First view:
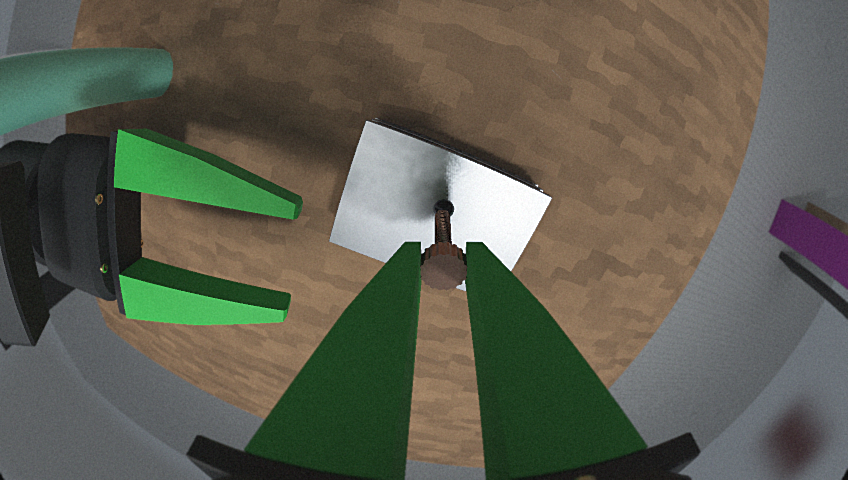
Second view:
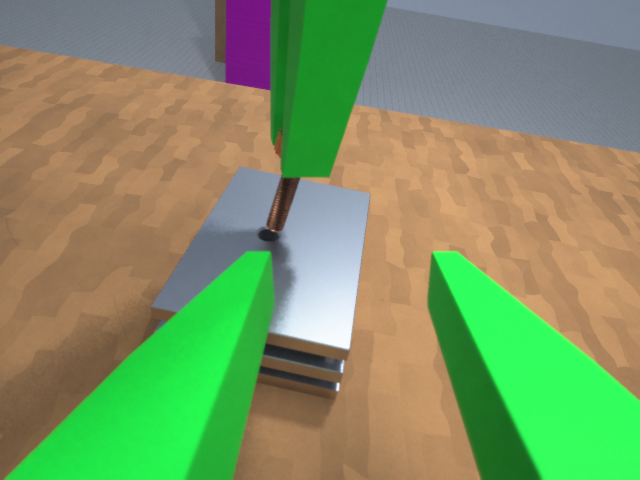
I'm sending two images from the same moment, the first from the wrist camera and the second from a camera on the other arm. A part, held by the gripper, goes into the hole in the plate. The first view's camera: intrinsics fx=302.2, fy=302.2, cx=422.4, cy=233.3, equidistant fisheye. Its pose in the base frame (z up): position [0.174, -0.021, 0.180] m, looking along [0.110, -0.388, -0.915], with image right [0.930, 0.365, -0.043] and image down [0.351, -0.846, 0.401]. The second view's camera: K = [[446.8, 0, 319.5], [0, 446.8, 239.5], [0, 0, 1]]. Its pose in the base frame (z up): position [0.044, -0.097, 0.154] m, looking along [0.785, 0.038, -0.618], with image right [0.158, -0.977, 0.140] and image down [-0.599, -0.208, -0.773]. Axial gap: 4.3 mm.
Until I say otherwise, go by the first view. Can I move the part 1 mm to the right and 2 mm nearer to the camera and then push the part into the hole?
No. Tilt the part's tail end 10° nearer to the camera, pivoting on its tip. Then make that move, and guide it straight in.
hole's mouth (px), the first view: [443, 209]
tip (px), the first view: [442, 216]
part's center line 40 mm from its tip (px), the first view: [443, 267]
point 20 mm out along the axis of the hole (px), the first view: [444, 223]
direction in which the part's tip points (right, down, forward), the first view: [0.04, -0.56, 0.83]
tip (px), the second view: [274, 226]
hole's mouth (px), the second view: [268, 233]
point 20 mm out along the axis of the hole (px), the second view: [271, 195]
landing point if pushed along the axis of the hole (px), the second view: [273, 234]
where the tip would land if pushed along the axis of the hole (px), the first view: [442, 213]
